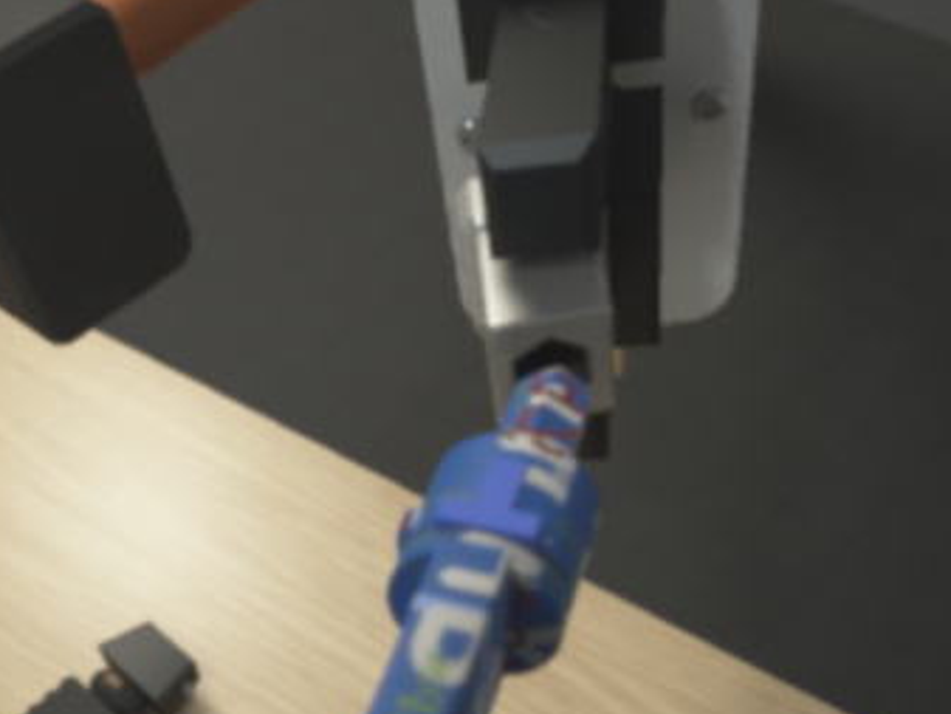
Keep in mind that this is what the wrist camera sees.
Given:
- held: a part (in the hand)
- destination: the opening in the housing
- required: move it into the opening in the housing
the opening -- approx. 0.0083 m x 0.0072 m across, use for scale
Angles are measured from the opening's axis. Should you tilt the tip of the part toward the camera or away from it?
toward

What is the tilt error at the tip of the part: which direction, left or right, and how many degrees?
Right, 19°

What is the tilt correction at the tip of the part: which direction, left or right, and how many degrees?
Left, 19°

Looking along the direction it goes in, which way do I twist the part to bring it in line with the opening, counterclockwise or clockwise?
Twist it 9° counterclockwise.

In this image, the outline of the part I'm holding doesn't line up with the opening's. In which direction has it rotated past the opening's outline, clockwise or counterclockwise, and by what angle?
Clockwise, 9°.

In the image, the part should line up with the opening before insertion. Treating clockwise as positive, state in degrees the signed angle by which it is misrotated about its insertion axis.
+9°

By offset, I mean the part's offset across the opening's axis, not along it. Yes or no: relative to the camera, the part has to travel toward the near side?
No

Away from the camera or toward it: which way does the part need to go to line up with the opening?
away

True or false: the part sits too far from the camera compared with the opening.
False
